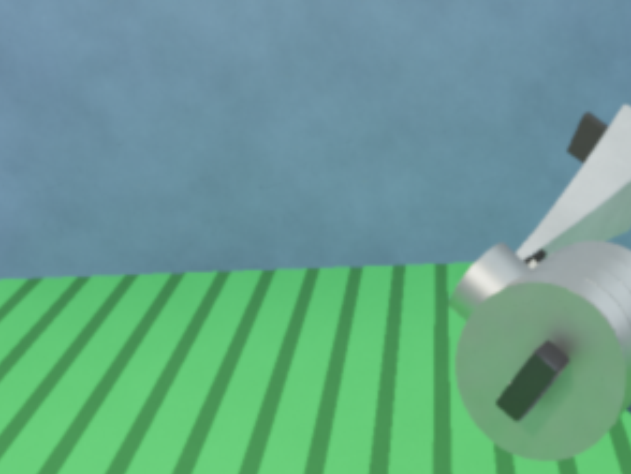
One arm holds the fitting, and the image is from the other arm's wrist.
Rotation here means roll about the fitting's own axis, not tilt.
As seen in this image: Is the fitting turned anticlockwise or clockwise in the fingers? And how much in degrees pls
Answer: 8° clockwise
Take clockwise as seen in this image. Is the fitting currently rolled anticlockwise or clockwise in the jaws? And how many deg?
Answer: 8° clockwise
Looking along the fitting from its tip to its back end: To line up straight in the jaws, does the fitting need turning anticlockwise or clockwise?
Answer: Anticlockwise
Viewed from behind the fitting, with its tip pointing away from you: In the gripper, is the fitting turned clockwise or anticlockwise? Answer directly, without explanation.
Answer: Anticlockwise
